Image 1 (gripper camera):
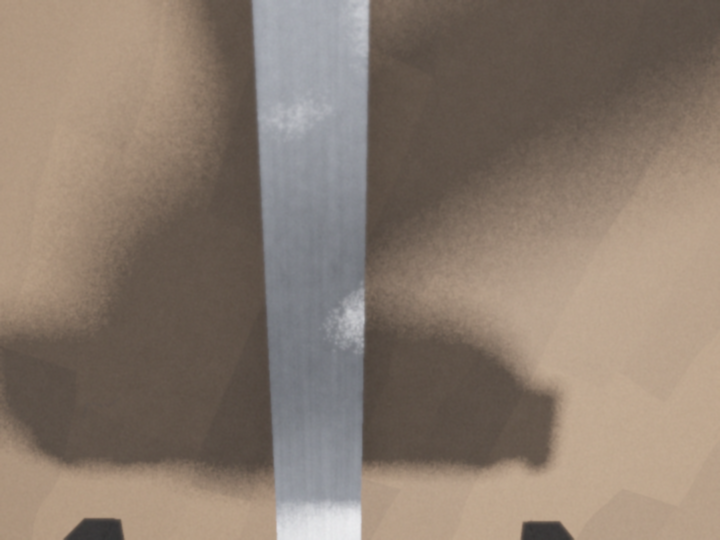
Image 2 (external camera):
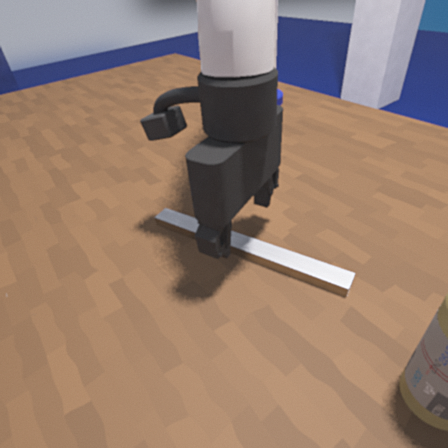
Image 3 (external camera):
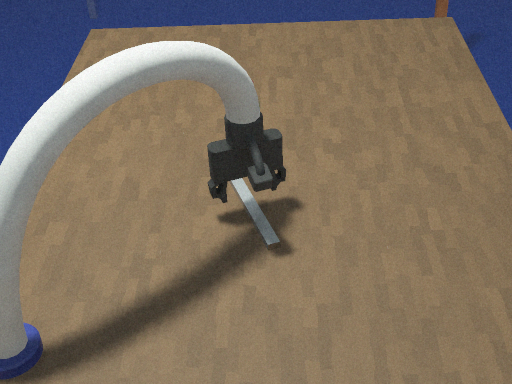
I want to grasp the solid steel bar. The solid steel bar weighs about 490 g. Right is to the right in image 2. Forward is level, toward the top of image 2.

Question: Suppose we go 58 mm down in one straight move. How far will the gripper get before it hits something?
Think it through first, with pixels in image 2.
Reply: Path of the gripper's tip: (243, 226) to (244, 264)
Height above the table: 32 mm to -26 mm
After 33 mm, a finger hits the table at (254, 225).
Answer: About 33 mm
